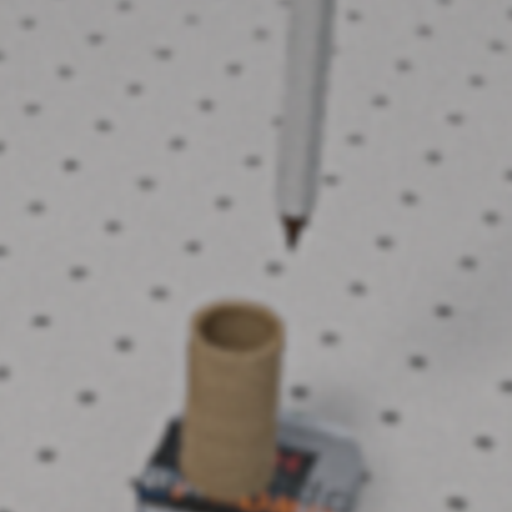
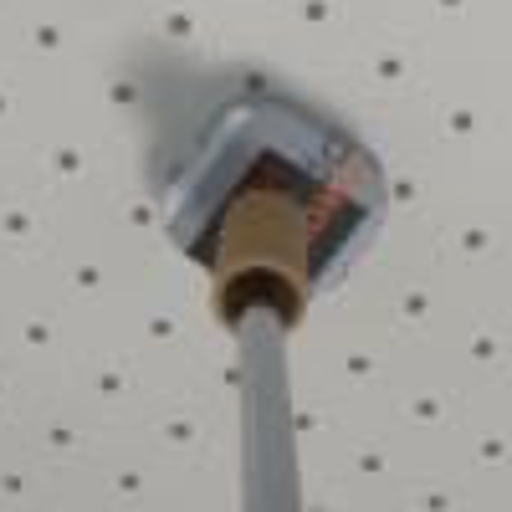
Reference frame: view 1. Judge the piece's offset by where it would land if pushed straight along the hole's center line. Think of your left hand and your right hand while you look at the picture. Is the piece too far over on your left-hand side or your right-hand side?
It's too far over on the right-hand side.

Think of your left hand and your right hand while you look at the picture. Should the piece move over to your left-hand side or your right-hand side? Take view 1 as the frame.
It should move over to the left-hand side.

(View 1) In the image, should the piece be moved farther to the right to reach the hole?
No

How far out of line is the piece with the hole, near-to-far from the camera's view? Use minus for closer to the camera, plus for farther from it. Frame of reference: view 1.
+2.9 mm

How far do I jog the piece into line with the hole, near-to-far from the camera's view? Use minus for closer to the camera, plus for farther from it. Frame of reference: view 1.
-2.9 mm

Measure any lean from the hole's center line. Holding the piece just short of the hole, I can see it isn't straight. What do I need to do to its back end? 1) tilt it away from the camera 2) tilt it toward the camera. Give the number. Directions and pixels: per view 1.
1

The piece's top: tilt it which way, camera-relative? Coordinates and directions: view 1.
Away from the camera.

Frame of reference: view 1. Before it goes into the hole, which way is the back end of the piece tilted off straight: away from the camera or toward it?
The back end is tilted 4° toward the camera.
